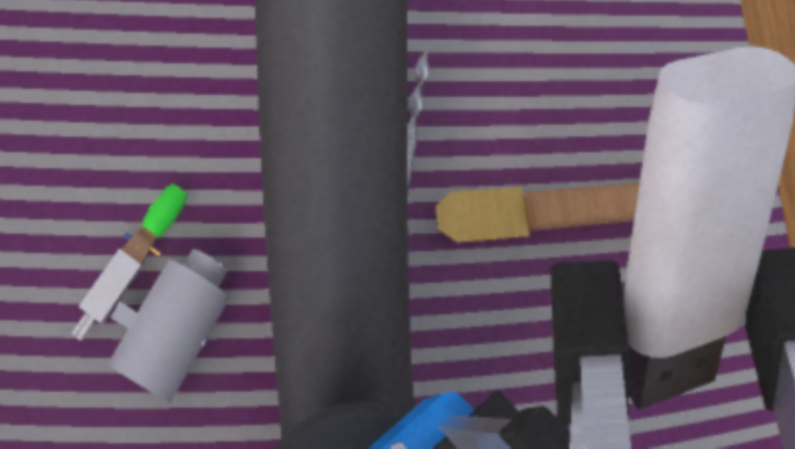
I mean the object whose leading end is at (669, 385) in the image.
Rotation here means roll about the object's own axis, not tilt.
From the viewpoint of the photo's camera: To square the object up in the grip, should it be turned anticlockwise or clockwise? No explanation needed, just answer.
Clockwise
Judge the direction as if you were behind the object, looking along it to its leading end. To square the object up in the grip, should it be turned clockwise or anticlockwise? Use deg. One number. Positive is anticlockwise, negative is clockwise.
-25
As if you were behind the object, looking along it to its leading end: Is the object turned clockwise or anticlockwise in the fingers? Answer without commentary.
Anticlockwise
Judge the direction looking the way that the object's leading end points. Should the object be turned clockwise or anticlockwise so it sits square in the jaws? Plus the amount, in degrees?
Clockwise, 25°
